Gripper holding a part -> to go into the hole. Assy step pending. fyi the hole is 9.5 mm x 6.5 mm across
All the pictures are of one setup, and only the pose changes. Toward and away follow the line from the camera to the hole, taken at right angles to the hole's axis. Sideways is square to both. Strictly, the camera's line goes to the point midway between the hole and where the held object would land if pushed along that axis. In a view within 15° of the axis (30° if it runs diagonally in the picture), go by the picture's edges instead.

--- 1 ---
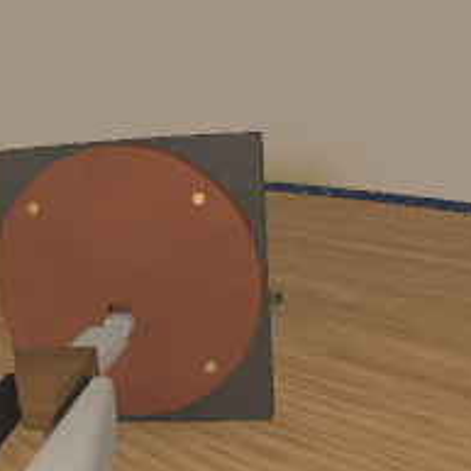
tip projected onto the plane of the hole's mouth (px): [130, 311]

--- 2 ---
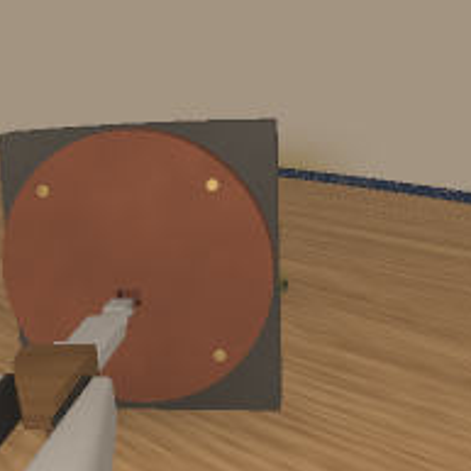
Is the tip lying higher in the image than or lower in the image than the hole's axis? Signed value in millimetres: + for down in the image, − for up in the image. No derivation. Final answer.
0.0
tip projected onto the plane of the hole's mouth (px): [128, 297]

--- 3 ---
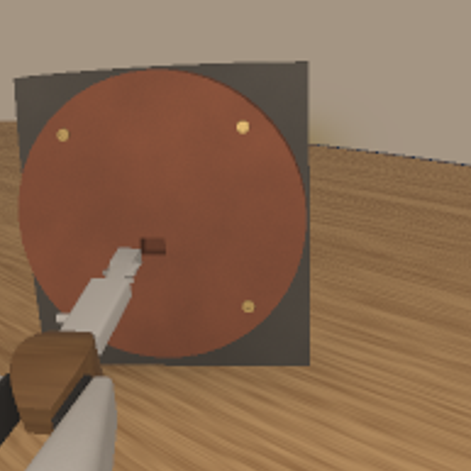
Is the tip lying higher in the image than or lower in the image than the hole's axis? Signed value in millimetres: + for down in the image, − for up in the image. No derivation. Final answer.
0.7
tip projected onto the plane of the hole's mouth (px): [135, 248]

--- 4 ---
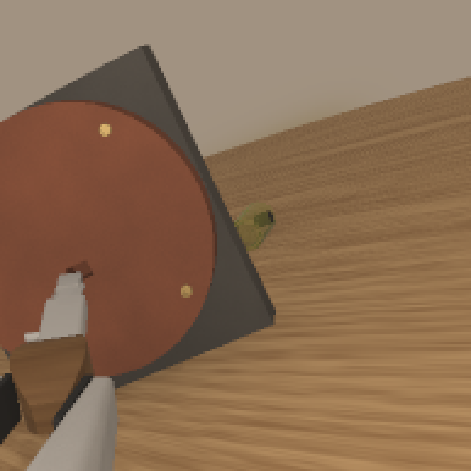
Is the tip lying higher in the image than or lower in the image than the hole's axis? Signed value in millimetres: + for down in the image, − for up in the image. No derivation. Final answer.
0.5
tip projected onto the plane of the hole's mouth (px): [76, 273]

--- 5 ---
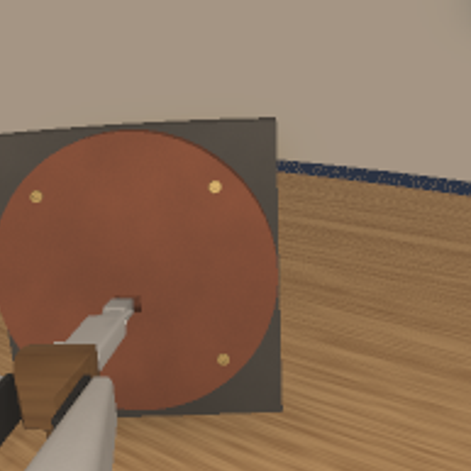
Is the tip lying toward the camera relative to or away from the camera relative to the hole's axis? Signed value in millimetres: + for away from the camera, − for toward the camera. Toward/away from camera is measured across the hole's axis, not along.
1.1
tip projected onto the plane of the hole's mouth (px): [122, 305]

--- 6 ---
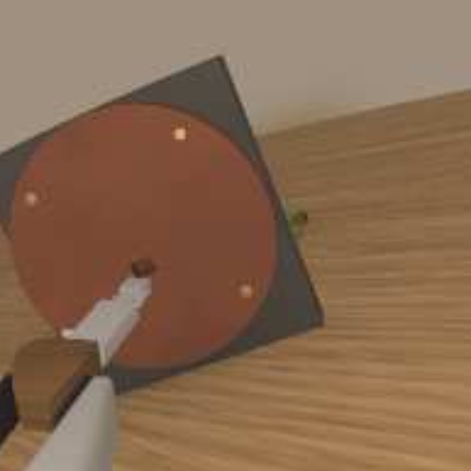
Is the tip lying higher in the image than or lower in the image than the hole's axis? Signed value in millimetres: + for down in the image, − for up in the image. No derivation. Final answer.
-0.8
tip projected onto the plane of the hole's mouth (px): [151, 265]

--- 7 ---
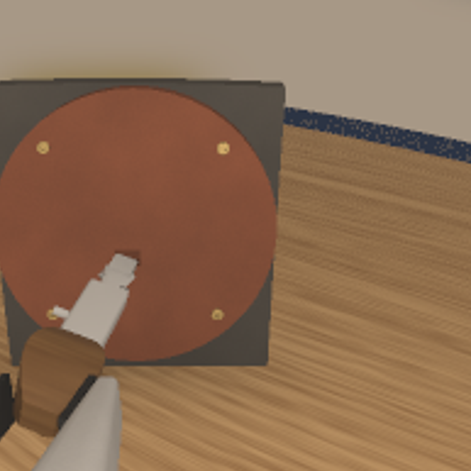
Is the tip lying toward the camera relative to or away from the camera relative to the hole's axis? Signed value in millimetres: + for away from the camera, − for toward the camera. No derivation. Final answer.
-2.5
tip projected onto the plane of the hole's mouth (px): [128, 251]

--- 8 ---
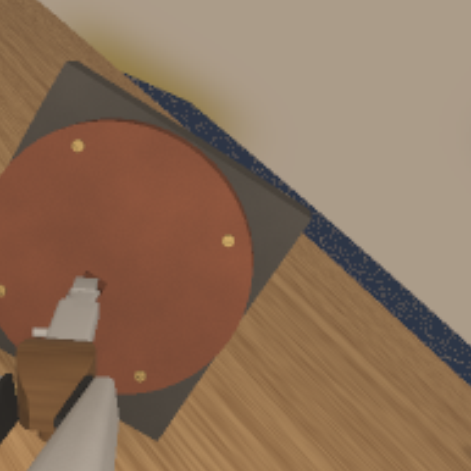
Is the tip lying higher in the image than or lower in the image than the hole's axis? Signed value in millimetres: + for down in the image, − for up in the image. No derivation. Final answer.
-2.4
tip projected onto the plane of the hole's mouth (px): [92, 277]
